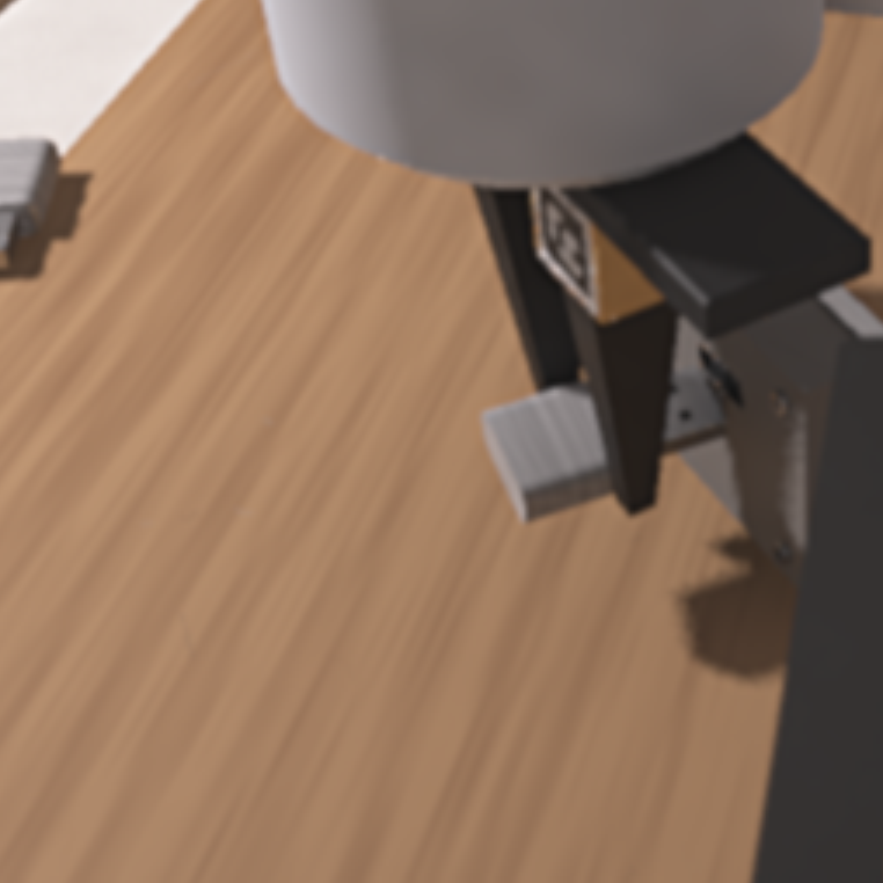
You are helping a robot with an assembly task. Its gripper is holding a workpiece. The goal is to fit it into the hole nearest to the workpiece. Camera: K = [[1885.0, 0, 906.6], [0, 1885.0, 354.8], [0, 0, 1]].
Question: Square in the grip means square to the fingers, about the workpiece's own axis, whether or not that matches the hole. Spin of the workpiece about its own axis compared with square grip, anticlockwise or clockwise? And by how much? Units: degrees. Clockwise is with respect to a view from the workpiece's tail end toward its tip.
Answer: clockwise, 11 degrees

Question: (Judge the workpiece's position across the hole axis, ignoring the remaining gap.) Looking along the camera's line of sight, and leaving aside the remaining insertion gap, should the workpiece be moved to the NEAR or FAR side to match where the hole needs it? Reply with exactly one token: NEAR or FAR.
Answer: NEAR

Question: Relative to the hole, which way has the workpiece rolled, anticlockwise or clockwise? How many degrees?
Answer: clockwise, 11 degrees

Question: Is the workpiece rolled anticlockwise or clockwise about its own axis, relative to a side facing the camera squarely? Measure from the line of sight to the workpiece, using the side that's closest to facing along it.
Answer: anticlockwise

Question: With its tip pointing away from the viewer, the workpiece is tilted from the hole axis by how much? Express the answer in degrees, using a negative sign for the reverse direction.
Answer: -6

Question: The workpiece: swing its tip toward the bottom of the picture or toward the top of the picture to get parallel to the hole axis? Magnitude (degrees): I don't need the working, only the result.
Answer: up, 6 degrees

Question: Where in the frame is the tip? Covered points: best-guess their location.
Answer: (711, 400)

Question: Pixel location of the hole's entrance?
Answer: (720, 374)

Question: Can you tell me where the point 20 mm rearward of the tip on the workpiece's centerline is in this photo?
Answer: (591, 439)

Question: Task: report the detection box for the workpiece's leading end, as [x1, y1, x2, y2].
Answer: [695, 363, 727, 437]

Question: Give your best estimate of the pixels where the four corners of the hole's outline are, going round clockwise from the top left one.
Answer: (698, 341), (741, 385), (742, 408), (700, 364)

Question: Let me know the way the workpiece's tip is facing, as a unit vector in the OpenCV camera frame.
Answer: [0.88, -0.29, 0.37]

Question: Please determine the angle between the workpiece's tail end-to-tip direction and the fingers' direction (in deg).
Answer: 90 degrees

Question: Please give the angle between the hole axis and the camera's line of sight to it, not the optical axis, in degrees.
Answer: 68 degrees

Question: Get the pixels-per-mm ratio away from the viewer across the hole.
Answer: 2.4

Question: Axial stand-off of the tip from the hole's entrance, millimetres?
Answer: 2 mm

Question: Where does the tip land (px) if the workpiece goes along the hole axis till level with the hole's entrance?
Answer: (721, 396)

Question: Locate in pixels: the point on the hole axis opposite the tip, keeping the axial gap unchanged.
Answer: (710, 378)

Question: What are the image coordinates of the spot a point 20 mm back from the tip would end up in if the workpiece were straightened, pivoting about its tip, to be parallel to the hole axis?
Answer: (598, 449)
